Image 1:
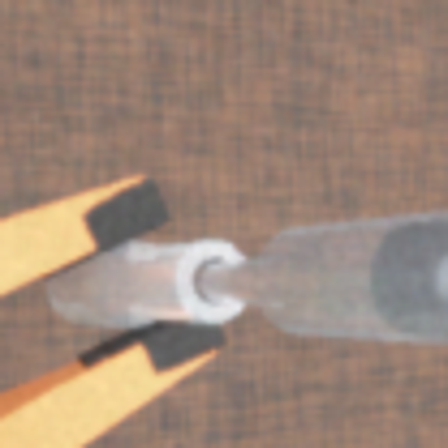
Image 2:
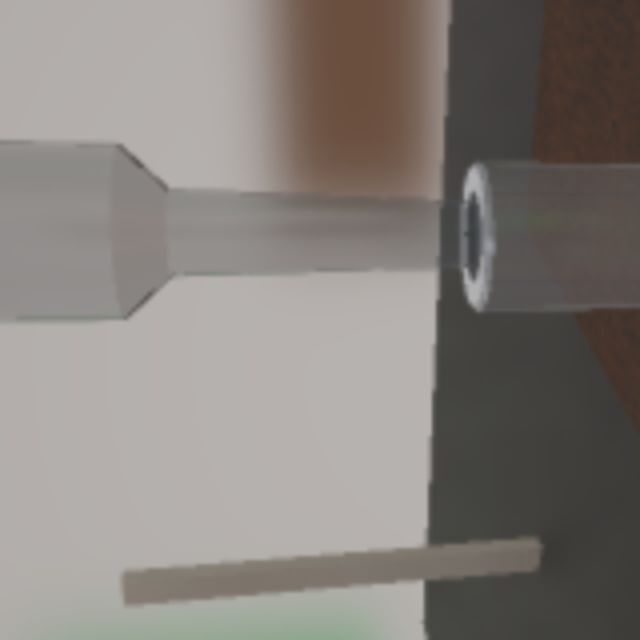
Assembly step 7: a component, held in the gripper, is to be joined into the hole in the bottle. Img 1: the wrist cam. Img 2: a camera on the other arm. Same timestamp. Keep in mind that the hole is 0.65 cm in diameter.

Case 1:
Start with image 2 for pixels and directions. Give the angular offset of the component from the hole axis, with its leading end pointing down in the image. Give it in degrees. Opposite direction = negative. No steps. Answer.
0.1
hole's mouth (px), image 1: [215, 281]
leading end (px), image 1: [216, 282]
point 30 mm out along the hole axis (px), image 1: [330, 278]
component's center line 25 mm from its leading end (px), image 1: [309, 280]
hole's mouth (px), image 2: [473, 236]
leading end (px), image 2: [470, 234]
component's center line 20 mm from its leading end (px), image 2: [178, 233]
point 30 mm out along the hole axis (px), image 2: [20, 235]
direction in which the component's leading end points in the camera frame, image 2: [0.97, -0.02, 0.23]
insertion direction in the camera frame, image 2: [0.97, -0.02, 0.23]
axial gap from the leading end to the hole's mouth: 0.2 mm
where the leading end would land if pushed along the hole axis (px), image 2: [473, 234]
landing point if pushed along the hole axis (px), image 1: [215, 282]
